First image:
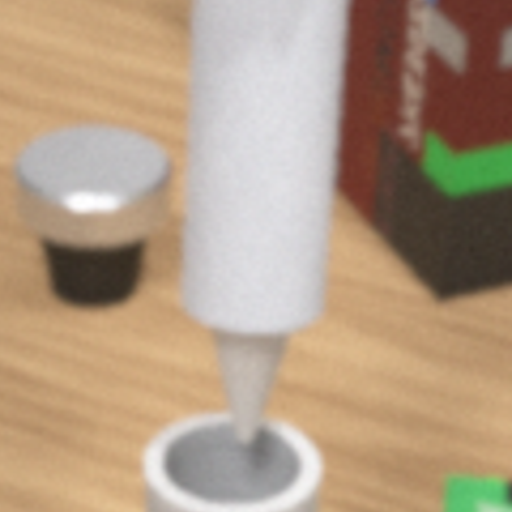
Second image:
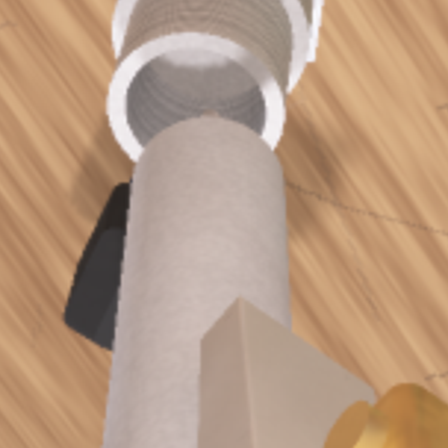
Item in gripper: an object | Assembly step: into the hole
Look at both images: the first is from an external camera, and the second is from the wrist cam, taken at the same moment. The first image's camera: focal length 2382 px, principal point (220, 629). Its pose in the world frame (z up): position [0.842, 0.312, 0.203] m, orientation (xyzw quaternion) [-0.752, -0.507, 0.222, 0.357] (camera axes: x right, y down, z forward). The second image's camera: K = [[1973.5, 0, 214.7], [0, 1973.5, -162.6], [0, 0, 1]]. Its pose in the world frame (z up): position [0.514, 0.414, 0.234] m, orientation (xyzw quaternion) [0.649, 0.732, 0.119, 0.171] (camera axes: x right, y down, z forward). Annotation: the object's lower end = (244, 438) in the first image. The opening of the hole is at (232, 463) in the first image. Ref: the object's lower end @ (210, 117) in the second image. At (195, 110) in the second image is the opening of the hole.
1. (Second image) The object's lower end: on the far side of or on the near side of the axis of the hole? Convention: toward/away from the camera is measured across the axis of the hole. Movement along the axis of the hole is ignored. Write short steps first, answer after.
The second image: leading end at (210, 117), hole at (195, 110)
The first image: leading end at (244, 438), hole at (232, 463)
Let g be the gap along the axis, d the offset away from the second image's camera, and s the offset to the right in the second image
s ≈ 1.8 mm
In the second image it looks 0.4 mm out along the axis: 0.53 g + 0.85 d - 0.01 s = 0.4
In the first image it looks 3.0 mm out along the axis: 0.81 g - 0.55 d + 0.21 s = 3.0
Solving: g = 2.5 mm, d = -1.1 mm
Answer: Near side

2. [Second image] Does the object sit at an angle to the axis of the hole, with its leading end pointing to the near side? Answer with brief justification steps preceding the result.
If it were straight, the object would be seen about 32° from end-on
It's seen about 25° from end-on
Its tail end leans 32 - 25 = 7° to the near side, so its leading end points to the far side
Answer: No

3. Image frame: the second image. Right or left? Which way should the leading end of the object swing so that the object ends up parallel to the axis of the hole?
Right

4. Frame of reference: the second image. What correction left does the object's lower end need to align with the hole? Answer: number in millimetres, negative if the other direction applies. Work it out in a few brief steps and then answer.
Leading end at (210, 117), hole at (195, 110)
Gap along the axis ≈ 2.5 mm
Pushed straight in, it lands at (212, 106)
Its miss has a component of 15.9 px right
Scale that way ≈ 8.64 px/mm
Offset = 15.9 / 8.64 = 1.8 mm
Answer: 1.8

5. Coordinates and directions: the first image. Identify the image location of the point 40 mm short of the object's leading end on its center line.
(263, 109)

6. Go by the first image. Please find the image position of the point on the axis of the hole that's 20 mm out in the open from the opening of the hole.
(237, 319)

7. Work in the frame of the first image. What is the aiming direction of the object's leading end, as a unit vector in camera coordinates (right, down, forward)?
[-0.05, 0.85, 0.53]

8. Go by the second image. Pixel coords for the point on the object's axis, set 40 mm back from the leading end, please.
(204, 295)

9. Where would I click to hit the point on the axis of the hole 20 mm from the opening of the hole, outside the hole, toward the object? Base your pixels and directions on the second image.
(175, 208)

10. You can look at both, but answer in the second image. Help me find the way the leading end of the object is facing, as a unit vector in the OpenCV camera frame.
[0.01, -0.29, 0.96]

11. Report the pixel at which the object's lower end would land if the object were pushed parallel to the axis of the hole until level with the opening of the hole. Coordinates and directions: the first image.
(244, 455)
